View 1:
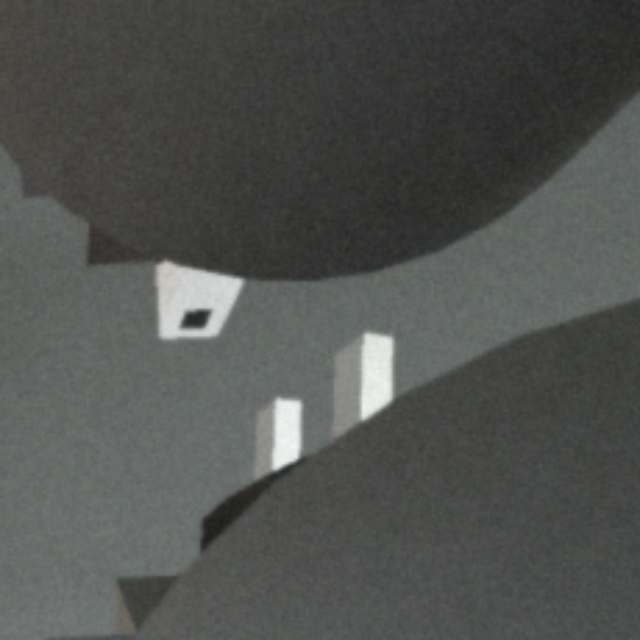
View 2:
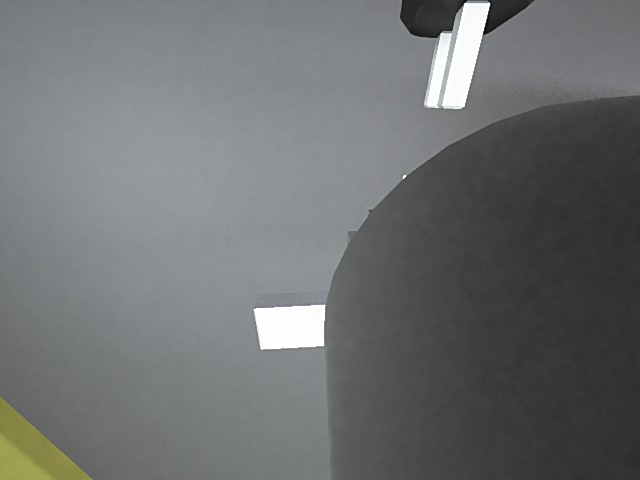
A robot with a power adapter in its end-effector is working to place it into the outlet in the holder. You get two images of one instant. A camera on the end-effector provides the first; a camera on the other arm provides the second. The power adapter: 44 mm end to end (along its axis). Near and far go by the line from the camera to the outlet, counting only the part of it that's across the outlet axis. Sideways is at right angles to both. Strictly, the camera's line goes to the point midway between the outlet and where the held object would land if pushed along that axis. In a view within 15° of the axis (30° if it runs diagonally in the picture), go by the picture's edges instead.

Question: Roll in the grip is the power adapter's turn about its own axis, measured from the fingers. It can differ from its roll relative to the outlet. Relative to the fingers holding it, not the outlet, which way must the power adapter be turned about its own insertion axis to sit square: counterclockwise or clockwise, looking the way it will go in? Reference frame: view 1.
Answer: Counterclockwise
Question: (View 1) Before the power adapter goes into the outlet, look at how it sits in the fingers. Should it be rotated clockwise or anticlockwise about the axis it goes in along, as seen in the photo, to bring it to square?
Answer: It should be rotated anticlockwise.
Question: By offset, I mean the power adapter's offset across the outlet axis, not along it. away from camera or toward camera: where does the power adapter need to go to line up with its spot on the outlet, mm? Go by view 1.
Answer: away from camera, 18 mm
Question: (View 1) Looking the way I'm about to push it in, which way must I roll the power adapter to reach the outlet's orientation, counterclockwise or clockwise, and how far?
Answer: Counterclockwise, 11°.
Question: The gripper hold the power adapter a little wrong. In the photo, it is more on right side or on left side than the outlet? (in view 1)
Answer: Right side
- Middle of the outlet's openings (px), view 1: (208, 288)
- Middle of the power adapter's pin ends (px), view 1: (316, 377)
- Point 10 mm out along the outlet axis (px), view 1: (212, 343)
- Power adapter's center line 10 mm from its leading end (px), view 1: (314, 444)
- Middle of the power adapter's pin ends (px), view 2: (439, 108)
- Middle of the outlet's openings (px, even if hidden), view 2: (432, 187)
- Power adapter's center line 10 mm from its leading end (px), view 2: (450, 58)
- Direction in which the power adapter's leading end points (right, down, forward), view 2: [-0.05, 0.89, 0.45]
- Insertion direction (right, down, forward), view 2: [0.05, 0.89, 0.45]
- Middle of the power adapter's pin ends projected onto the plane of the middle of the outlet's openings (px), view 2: (426, 210)
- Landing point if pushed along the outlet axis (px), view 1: (305, 205)
